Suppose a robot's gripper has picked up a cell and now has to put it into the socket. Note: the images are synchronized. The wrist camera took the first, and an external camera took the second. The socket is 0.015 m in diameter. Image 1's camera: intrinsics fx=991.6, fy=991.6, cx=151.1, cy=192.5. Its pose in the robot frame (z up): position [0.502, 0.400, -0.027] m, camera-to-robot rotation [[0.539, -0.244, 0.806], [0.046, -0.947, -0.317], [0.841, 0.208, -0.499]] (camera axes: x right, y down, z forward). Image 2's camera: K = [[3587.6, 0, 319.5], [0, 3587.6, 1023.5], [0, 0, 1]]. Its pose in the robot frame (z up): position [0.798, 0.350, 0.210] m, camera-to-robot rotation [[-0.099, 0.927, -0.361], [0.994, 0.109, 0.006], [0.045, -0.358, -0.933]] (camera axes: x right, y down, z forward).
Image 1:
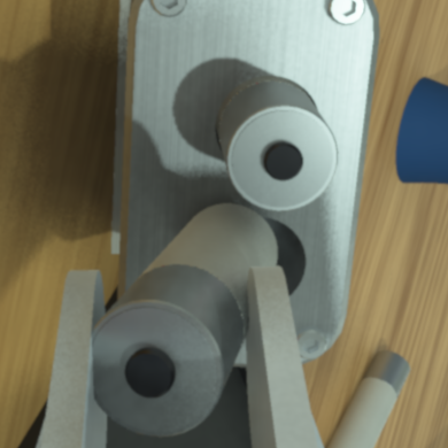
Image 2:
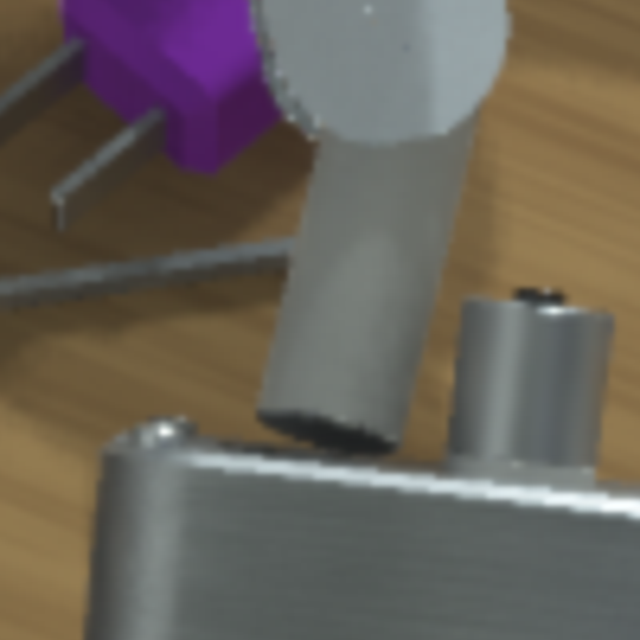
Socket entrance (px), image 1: (256, 263)

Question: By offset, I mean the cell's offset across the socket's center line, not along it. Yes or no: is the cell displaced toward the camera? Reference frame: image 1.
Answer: Yes

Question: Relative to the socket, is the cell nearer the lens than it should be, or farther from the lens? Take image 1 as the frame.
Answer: Nearer
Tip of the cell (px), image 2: (327, 435)
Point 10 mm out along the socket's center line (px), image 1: (263, 291)

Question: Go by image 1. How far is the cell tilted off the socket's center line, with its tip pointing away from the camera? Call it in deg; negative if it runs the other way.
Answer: 11

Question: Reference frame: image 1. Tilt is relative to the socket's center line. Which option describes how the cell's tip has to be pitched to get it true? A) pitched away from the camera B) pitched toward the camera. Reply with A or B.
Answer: B
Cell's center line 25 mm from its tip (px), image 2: (386, 182)
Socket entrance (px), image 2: (295, 455)
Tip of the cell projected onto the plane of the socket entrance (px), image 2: (324, 456)

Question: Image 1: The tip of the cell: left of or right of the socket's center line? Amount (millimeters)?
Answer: Left, 3 mm
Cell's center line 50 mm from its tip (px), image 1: (151, 370)

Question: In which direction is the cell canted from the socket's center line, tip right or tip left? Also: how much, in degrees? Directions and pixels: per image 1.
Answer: Right, 11°

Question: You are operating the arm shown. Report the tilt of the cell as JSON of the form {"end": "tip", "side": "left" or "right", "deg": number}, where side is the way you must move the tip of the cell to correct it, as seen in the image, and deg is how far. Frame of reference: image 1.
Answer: {"end": "tip", "side": "left", "deg": 11}
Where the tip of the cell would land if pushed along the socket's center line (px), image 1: (228, 245)
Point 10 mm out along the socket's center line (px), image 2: (306, 347)
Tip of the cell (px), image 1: (229, 250)
